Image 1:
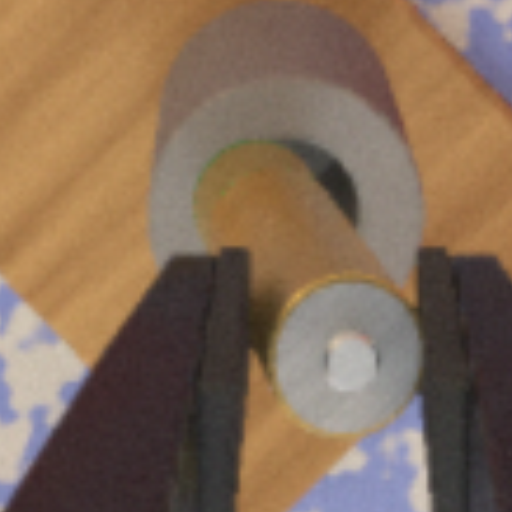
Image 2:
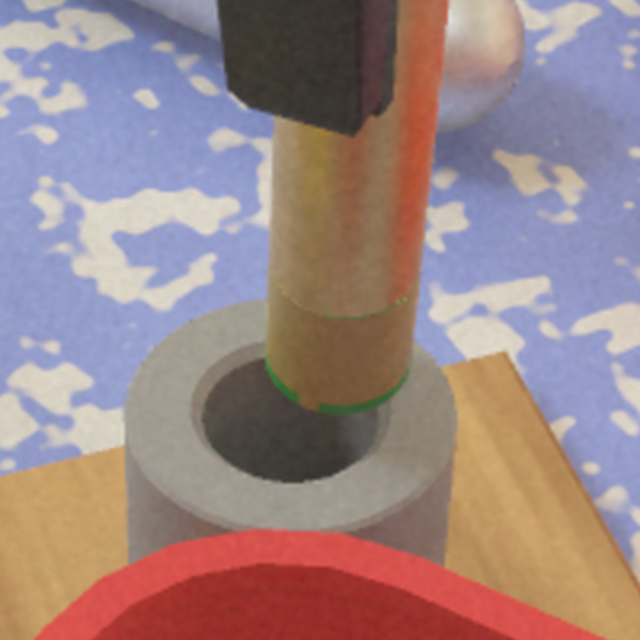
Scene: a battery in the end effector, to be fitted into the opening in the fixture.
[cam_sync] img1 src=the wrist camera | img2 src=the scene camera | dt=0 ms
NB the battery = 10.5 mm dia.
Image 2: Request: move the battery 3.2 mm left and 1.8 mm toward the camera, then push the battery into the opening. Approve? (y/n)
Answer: No. Swing the battery's back end 8° away from the camera, pivoting on its tip. Then make that move, and guide it straight in.

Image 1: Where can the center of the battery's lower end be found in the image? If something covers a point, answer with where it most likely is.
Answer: [253, 201]

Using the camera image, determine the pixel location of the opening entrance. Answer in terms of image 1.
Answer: [286, 215]

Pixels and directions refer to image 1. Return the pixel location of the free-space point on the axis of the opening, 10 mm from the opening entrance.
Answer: [289, 252]

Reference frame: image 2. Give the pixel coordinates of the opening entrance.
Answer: [290, 409]

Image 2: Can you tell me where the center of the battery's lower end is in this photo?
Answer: [338, 358]

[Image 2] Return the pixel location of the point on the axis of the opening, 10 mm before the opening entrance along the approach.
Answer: [294, 309]

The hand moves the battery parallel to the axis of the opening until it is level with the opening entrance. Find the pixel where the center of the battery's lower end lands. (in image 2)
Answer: [336, 393]

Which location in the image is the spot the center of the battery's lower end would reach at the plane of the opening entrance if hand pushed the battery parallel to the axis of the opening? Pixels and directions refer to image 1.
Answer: [252, 189]

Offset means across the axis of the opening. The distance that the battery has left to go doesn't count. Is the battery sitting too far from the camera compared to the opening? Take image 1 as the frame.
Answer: No

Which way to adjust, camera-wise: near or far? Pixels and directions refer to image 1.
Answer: Far.
